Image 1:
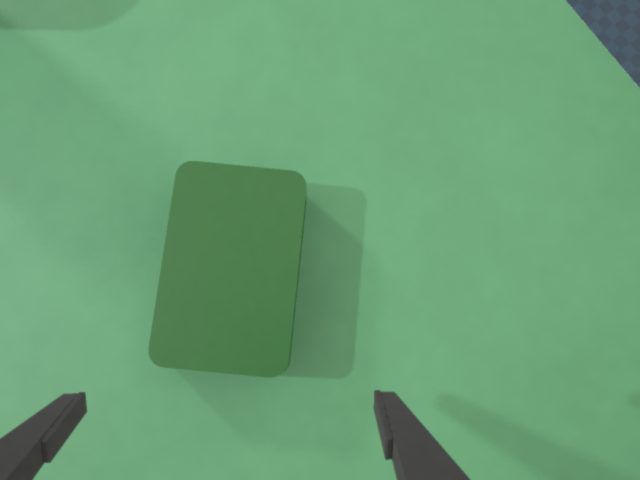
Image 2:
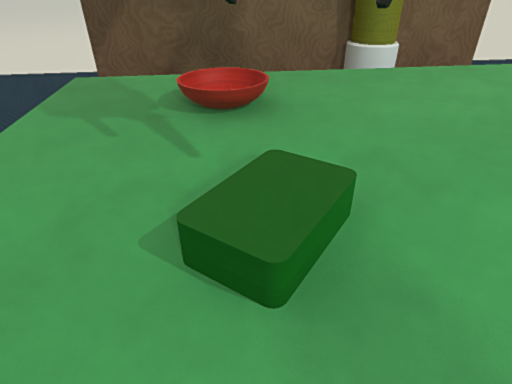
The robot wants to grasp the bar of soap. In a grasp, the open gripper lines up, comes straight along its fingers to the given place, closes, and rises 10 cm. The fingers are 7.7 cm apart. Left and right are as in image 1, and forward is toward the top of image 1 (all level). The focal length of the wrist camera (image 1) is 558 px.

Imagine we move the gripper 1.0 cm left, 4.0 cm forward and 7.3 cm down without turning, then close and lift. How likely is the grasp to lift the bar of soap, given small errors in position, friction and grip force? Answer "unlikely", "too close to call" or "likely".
unlikely

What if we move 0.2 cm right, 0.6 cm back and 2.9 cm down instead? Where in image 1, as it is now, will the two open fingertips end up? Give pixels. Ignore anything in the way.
[125, 413] and [368, 412]

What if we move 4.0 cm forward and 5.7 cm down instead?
[152, 280] and [353, 280]

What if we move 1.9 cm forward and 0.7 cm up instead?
[83, 327] and [375, 326]

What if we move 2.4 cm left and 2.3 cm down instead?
[36, 395] and [288, 394]
